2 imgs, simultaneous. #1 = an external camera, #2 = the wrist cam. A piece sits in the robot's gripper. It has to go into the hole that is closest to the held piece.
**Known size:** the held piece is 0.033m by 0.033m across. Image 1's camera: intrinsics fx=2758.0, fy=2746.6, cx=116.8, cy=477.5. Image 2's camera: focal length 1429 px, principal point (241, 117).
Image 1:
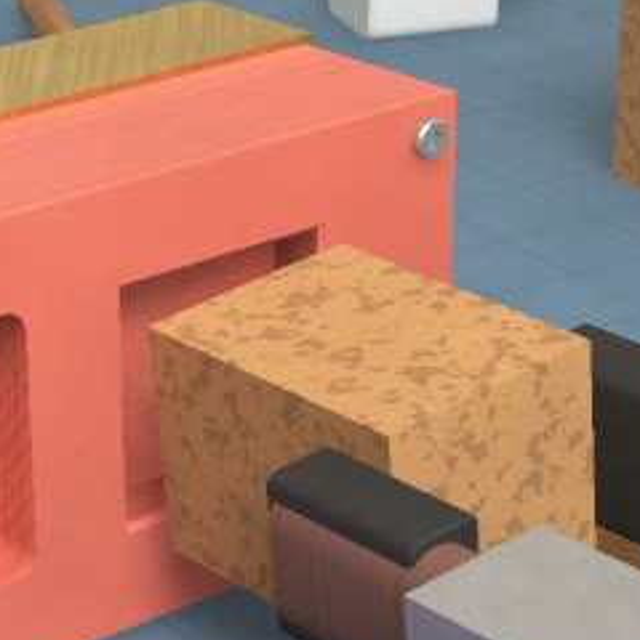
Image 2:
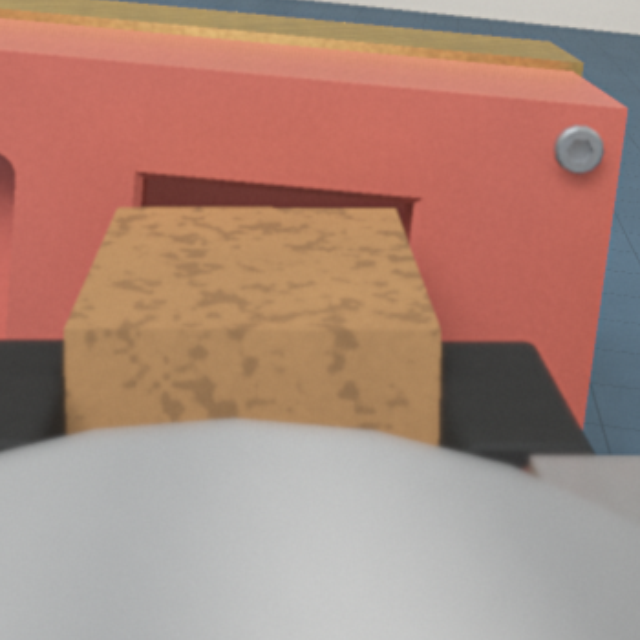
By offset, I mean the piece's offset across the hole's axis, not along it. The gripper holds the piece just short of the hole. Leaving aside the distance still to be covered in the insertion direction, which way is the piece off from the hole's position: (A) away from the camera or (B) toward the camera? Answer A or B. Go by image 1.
B
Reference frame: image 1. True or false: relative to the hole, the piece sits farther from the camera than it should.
False
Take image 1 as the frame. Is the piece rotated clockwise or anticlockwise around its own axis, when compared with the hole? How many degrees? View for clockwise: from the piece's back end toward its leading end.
anticlockwise, 5 degrees
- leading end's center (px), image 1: (257, 395)
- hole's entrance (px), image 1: (227, 377)
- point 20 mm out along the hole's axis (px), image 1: (325, 423)
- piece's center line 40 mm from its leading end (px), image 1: (467, 493)
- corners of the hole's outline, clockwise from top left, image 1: (124, 291), (322, 230), (322, 456), (131, 525)
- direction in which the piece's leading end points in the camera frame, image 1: [-0.61, -0.32, 0.73]
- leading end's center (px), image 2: (256, 340)
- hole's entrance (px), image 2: (265, 323)
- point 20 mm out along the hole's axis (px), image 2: (265, 379)
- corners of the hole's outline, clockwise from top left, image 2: (142, 179), (415, 205), (385, 462), (121, 437)
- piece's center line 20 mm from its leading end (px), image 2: (254, 402)
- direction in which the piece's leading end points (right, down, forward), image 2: [0.02, -0.17, 0.98]
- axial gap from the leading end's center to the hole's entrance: 0.8 cm
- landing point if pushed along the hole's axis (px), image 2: (256, 321)
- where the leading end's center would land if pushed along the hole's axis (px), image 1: (220, 378)
